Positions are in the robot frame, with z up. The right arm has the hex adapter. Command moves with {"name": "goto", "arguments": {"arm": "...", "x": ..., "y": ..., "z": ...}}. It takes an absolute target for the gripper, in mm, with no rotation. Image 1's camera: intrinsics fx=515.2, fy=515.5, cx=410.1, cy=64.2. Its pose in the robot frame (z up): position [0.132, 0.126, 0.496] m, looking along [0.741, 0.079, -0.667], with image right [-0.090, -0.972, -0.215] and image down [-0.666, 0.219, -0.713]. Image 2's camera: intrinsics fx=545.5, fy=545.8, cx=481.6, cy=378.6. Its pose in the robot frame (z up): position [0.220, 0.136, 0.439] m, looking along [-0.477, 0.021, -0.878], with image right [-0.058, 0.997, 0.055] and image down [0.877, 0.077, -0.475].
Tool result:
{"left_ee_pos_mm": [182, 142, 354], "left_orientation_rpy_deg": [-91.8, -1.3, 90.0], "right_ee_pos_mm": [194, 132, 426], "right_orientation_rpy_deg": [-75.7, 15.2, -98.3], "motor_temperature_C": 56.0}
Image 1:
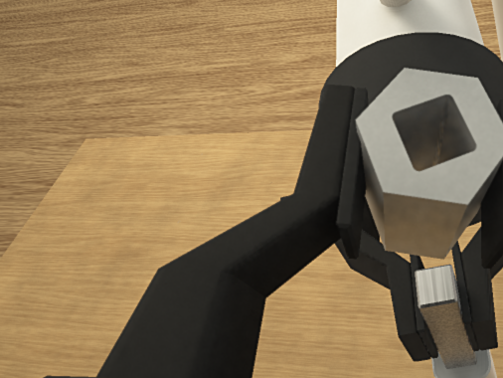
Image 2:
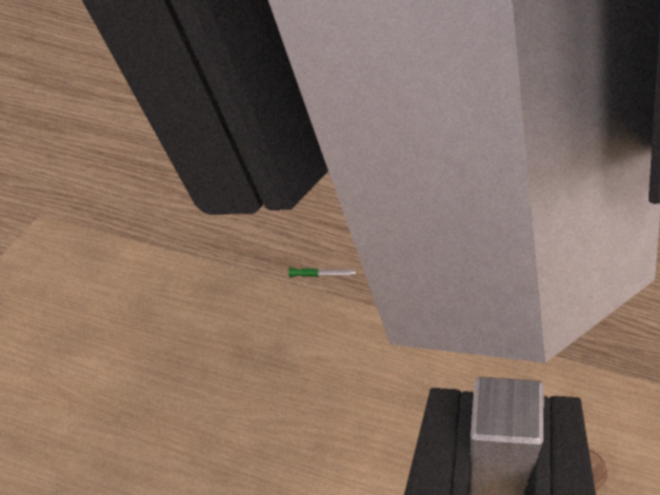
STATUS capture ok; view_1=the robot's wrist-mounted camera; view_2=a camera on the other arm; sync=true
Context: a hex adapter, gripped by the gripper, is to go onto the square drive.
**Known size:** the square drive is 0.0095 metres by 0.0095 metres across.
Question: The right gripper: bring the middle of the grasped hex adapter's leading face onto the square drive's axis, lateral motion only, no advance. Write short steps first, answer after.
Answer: Now at [194, 132, 426]
Move by [-3, 2, 0]
x: 194 - 3 = 191
y: 132 + 2 = 134
z: 426 + 0 = 426
So: {"name": "goto", "arguments": {"arm": "right", "x": 191, "y": 134, "z": 426}}
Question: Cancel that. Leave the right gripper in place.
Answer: {"name": "goto", "arguments": {"arm": "right", "x": 194, "y": 132, "z": 426}}
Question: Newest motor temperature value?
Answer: 56.0 C
